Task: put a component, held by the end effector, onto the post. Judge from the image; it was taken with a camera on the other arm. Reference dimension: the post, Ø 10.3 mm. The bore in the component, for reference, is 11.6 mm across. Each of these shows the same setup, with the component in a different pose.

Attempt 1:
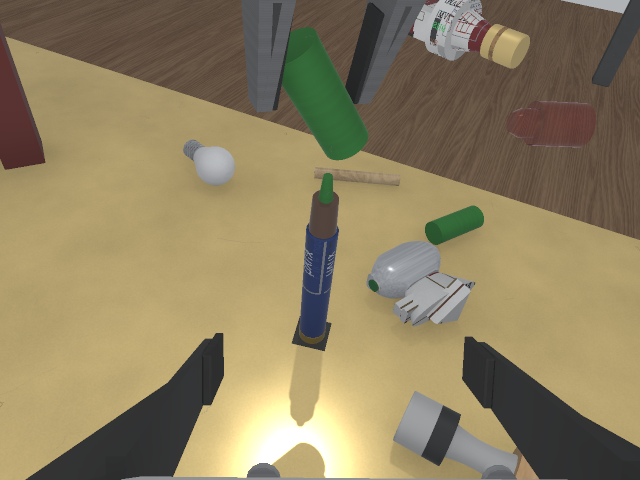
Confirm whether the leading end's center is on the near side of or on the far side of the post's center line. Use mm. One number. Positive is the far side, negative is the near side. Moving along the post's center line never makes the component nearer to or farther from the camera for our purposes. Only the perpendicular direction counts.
-5
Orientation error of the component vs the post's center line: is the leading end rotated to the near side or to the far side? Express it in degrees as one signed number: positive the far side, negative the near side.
7
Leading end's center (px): [346, 142]
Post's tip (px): [328, 175]

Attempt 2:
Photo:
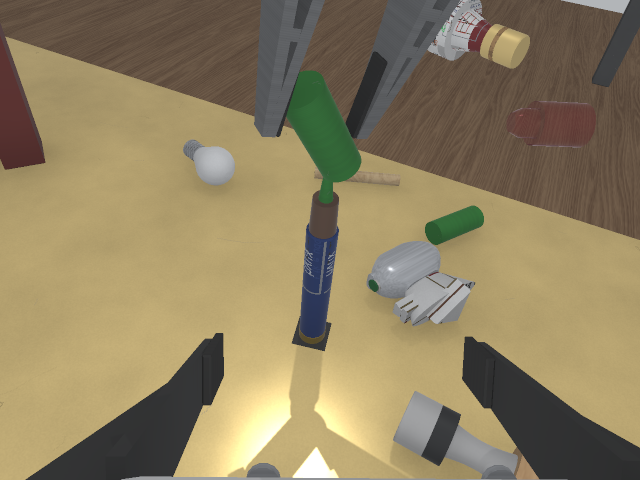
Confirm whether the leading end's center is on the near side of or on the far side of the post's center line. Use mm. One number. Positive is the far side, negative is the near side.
2
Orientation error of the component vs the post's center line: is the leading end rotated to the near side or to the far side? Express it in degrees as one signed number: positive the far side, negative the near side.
14
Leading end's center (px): [341, 165]
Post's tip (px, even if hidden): [328, 175]

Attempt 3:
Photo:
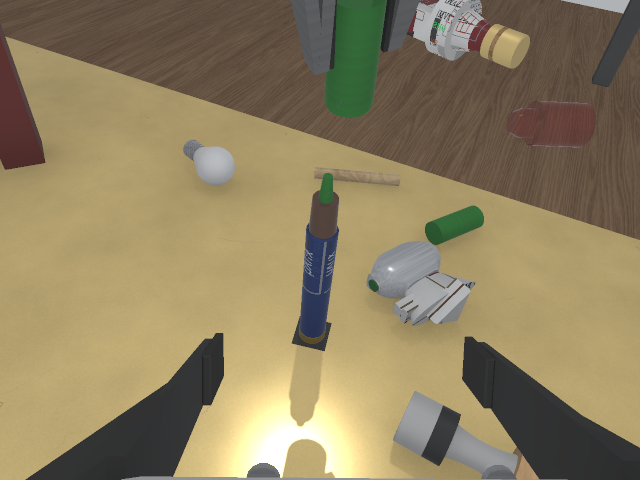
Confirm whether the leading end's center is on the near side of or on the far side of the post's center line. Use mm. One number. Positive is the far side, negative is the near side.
2
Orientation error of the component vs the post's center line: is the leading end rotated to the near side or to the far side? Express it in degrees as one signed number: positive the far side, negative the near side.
13
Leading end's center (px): [348, 100]
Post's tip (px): [328, 175]
